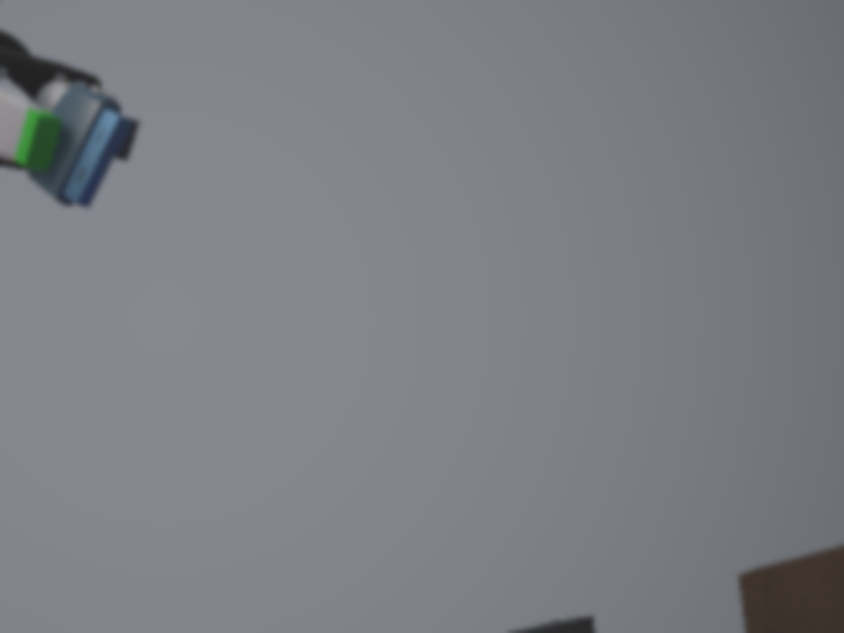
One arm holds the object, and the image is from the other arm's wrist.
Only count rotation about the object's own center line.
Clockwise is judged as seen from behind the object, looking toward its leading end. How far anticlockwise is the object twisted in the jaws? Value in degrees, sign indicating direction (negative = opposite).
+10.3

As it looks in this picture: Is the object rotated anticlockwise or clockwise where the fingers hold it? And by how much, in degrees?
Clockwise, 10.3°

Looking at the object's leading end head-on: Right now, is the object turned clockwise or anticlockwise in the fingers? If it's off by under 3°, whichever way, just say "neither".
Clockwise
